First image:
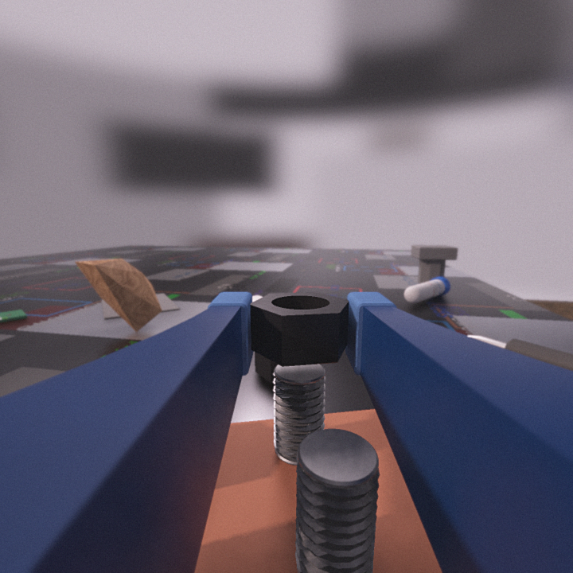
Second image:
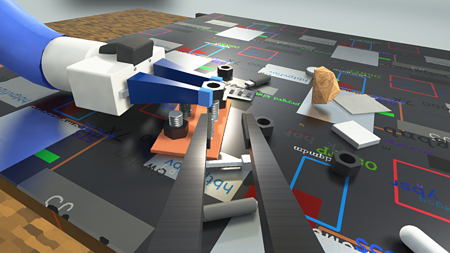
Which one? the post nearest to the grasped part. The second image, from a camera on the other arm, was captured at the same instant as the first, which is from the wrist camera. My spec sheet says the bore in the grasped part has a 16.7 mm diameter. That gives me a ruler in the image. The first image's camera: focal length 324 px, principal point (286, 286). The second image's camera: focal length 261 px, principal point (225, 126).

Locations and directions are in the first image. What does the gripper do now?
It's lined up and straight, so guide it straight on.
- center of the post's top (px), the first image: (299, 369)
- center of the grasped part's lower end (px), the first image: (300, 346)
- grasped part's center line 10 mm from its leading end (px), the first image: (300, 314)
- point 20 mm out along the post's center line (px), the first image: (300, 304)
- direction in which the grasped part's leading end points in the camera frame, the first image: [0.00, 0.98, 0.19]
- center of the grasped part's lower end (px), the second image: (213, 95)
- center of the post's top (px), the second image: (213, 100)
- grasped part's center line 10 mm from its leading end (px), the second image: (213, 88)
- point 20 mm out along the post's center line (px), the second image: (213, 86)
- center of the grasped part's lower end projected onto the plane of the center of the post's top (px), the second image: (212, 100)
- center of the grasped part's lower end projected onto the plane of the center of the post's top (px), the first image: (299, 369)
